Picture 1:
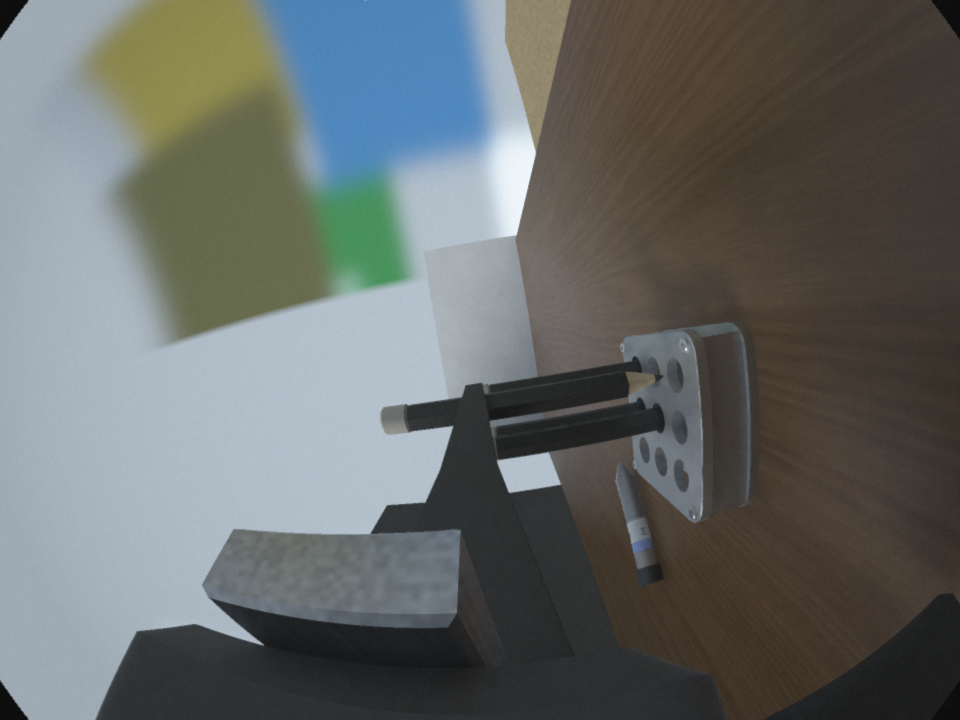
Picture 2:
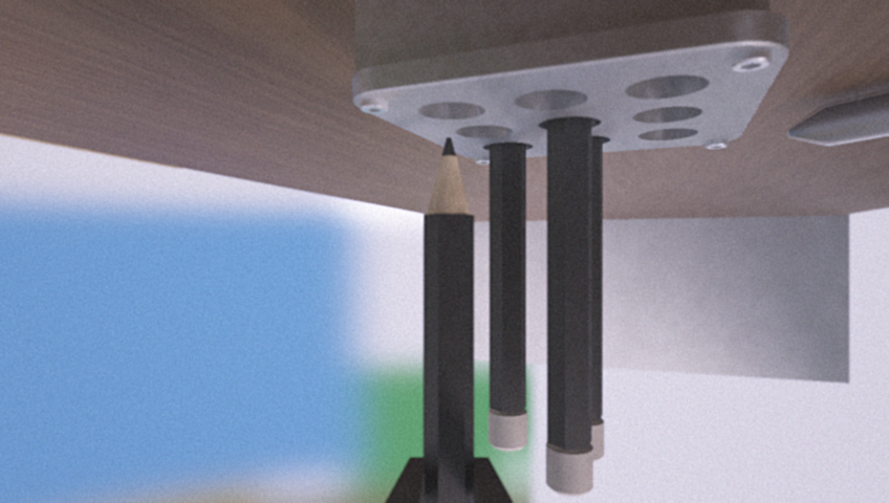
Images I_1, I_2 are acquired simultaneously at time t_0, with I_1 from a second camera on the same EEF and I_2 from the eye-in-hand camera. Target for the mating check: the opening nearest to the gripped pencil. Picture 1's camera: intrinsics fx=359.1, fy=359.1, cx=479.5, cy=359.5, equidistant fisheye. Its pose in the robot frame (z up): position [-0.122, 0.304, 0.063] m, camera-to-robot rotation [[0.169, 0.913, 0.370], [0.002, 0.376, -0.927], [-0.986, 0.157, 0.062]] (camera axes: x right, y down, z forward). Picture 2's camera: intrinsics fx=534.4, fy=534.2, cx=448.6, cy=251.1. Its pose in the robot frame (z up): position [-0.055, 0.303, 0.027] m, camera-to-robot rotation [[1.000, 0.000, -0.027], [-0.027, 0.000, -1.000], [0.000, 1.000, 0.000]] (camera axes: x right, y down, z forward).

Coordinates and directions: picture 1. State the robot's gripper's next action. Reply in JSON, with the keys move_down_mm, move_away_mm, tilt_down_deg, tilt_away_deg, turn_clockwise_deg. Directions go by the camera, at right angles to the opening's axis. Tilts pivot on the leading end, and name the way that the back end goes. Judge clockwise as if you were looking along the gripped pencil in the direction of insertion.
{"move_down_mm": 0.5, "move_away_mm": 0.4, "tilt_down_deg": 0, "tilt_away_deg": 0, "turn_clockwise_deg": 0}
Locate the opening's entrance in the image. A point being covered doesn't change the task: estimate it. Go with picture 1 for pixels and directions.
[674, 375]
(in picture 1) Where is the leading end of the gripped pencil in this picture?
[662, 376]
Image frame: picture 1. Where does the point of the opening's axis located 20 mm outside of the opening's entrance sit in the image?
[628, 384]
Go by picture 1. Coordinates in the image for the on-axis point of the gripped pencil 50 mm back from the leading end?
[535, 399]
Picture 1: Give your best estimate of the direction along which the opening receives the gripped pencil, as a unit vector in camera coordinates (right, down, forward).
[0.99, -0.16, -0.06]
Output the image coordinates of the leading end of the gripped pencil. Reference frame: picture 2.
[448, 137]
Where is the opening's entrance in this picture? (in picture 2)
[451, 111]
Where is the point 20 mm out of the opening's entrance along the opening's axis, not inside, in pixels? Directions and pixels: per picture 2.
[451, 207]
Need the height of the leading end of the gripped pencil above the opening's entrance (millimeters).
6 mm
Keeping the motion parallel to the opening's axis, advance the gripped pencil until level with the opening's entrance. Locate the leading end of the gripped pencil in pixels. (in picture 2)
[448, 111]
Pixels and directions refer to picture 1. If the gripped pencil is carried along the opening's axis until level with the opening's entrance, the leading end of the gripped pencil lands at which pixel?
[674, 374]
